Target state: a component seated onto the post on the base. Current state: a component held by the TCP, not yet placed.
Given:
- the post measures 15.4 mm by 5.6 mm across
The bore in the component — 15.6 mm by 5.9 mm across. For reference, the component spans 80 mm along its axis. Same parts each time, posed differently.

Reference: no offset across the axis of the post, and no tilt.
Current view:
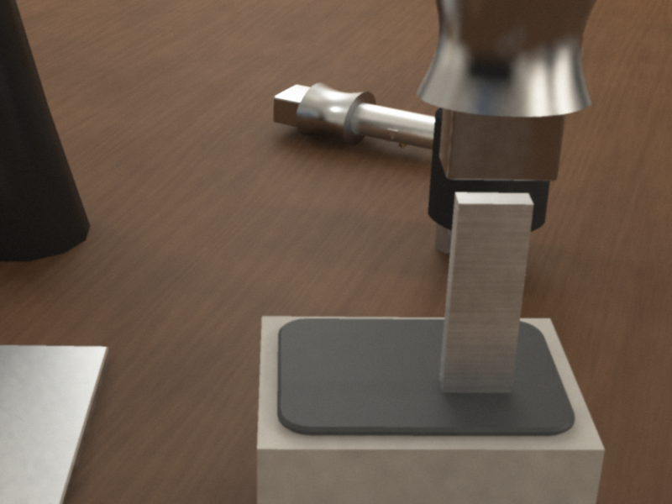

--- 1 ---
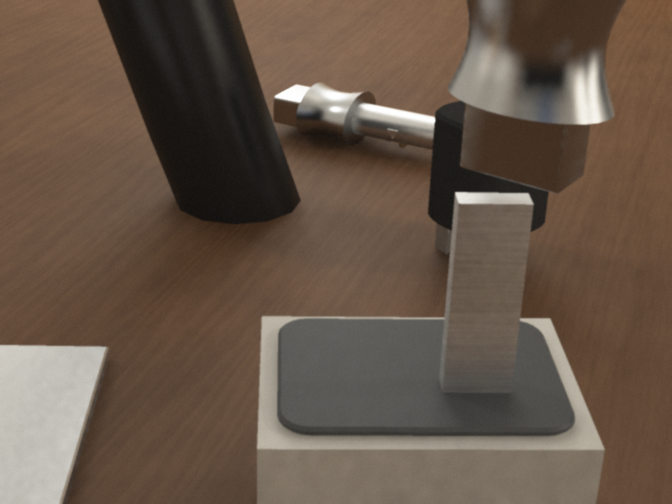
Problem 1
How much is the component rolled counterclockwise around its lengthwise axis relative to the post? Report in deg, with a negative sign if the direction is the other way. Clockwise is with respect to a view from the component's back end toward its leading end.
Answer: -37
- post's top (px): [494, 198]
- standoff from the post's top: 6.0 mm
